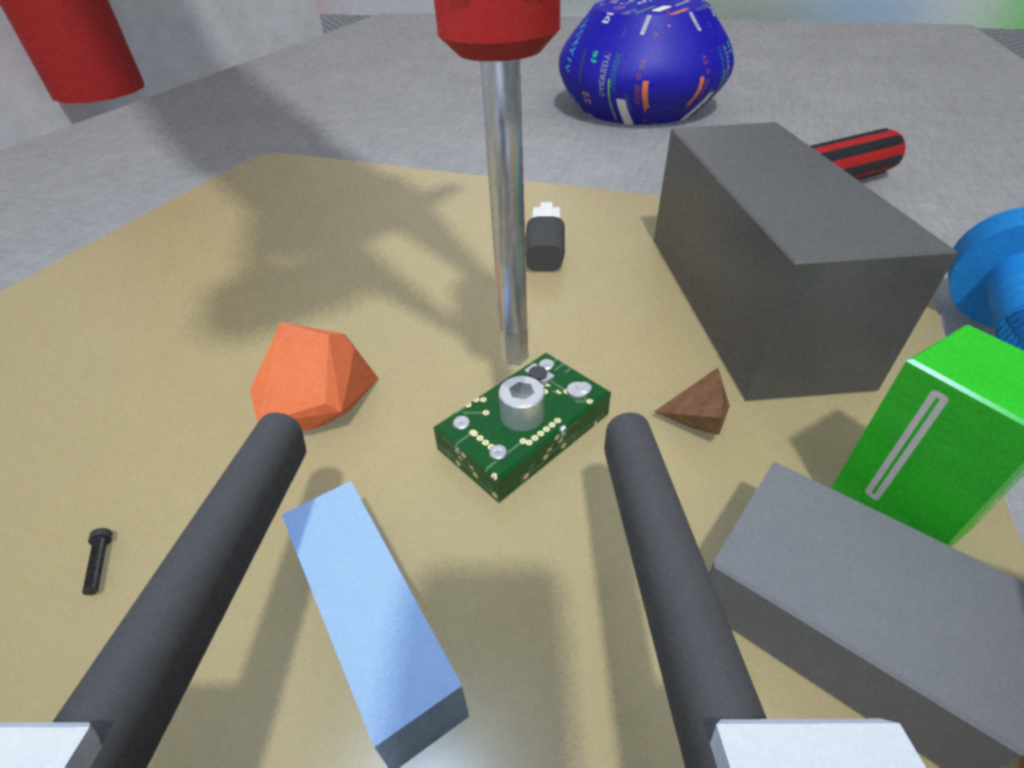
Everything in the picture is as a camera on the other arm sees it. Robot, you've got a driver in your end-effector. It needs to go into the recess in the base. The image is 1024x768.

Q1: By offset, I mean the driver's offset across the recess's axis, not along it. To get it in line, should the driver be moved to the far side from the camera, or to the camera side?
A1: To the far side from the camera, 1.4 mm.
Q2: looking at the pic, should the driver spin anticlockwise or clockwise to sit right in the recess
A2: clockwise
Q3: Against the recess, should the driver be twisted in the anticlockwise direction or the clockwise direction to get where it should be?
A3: clockwise
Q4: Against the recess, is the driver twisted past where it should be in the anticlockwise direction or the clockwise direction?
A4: anticlockwise
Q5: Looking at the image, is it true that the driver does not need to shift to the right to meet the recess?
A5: No
